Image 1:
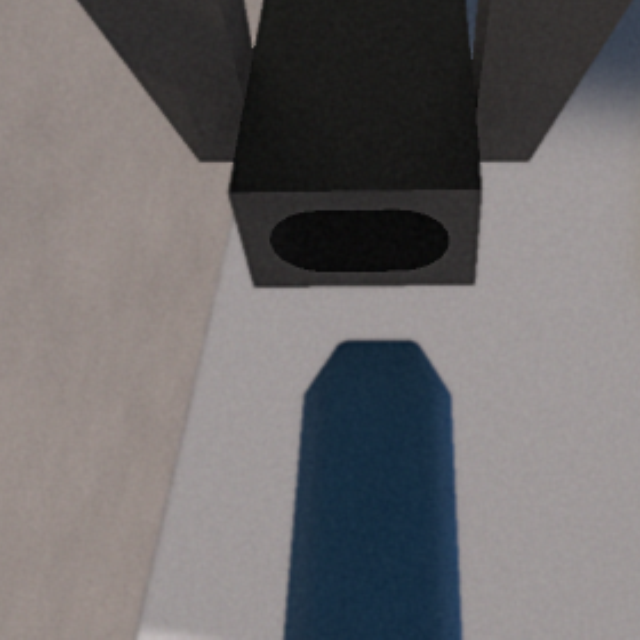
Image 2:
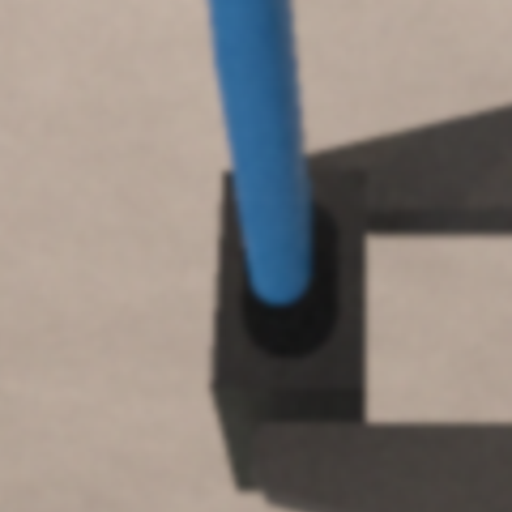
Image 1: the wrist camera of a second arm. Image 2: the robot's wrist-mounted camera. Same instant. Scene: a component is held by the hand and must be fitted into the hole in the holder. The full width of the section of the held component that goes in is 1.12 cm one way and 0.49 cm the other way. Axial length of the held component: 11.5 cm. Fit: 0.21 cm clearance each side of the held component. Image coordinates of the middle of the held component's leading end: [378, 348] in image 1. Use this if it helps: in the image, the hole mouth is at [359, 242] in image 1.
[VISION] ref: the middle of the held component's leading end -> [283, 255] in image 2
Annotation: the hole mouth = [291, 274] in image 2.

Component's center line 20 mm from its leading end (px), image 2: [271, 162]
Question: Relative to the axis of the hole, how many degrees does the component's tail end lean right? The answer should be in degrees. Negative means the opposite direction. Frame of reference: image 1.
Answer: 0
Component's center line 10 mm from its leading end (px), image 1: [375, 481]
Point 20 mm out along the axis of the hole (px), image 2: [282, 190]
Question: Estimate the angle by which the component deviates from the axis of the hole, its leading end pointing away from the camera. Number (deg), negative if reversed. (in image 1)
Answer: 0
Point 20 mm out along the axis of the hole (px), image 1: [350, 483]
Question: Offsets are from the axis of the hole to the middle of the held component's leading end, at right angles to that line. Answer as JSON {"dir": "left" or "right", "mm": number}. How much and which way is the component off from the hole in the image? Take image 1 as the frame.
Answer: {"dir": "right", "mm": 1.8}
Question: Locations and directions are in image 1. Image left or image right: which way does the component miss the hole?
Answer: Image right
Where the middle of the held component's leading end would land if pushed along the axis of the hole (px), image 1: [380, 243]
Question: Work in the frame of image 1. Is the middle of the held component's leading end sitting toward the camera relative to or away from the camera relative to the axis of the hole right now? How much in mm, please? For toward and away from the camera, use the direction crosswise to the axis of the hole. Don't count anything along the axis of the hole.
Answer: 0.2 mm away
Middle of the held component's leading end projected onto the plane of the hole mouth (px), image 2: [287, 293]
